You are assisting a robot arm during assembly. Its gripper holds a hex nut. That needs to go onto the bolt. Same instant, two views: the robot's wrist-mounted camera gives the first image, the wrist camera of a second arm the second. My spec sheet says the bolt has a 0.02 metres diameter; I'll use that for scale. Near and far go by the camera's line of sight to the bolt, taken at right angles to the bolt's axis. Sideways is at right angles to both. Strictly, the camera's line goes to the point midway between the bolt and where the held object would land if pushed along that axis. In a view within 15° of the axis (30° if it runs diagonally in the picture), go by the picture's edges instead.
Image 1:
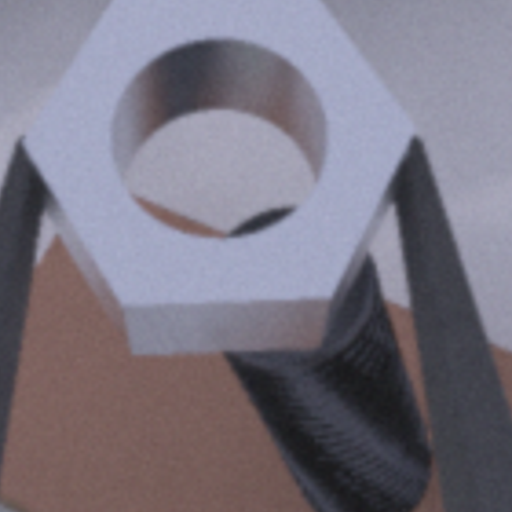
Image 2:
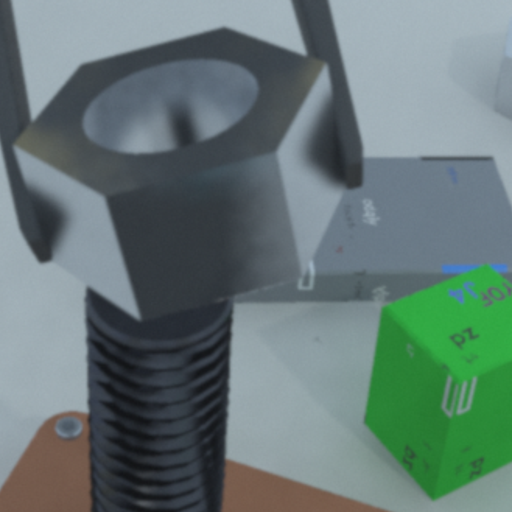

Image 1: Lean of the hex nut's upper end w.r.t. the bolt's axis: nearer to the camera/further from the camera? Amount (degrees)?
nearer, 12 deg

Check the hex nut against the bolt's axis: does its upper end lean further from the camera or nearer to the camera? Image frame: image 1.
nearer

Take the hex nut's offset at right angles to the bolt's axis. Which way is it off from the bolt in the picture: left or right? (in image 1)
Left

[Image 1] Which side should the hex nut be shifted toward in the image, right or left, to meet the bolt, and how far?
Right, 2.9 mm

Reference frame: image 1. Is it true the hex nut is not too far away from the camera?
No

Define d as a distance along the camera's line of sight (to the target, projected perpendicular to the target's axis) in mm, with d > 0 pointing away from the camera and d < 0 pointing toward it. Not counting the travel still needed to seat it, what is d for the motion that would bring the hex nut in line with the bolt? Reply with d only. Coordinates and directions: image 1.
-4.9

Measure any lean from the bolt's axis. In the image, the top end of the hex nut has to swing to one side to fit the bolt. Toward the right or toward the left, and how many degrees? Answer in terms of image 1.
Toward the left, 9°

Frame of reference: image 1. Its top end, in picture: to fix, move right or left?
left
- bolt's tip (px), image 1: [286, 282]
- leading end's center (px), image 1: [219, 199]
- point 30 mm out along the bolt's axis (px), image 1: [228, 147]
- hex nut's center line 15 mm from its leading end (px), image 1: [219, 143]
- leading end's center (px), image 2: [200, 224]
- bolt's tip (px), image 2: [159, 290]
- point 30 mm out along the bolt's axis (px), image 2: [161, 99]
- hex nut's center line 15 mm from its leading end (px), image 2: [173, 118]
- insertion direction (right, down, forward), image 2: [-0.02, 0.79, 0.62]
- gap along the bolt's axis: 13.8 mm
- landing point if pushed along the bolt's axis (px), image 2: [197, 306]
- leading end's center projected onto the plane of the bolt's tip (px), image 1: [246, 257]
